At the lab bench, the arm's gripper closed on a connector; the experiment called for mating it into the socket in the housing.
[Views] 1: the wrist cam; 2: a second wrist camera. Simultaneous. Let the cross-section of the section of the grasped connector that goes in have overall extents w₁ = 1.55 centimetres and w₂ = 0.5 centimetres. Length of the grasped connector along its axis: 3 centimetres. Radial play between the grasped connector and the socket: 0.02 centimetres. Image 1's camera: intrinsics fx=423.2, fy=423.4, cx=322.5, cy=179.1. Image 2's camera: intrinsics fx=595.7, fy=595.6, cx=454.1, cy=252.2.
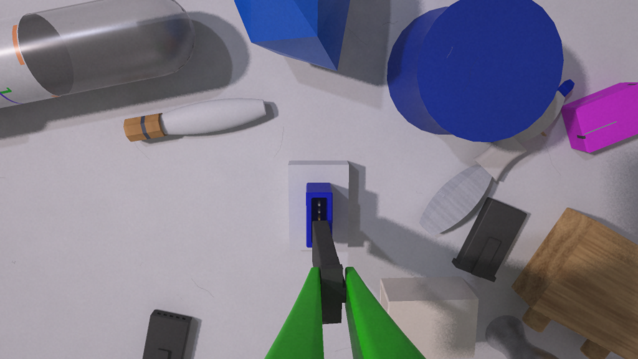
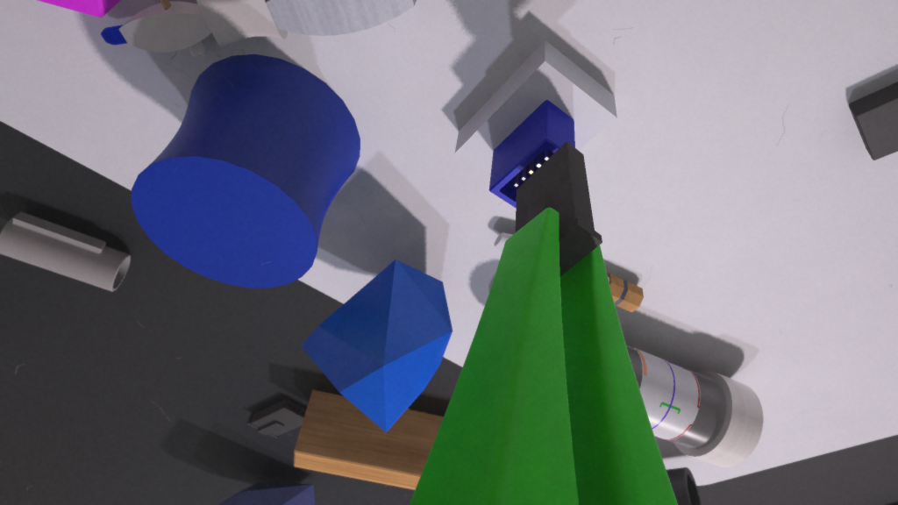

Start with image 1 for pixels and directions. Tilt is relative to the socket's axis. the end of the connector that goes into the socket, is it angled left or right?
left

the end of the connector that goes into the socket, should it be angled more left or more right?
right

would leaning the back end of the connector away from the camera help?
no

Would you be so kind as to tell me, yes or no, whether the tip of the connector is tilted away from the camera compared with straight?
No

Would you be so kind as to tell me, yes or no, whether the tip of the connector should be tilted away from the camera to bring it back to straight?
Yes

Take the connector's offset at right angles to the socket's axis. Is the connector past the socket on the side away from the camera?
Yes

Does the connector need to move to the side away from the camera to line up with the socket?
No

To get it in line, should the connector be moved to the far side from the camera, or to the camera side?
To the camera side, 5.8 mm.
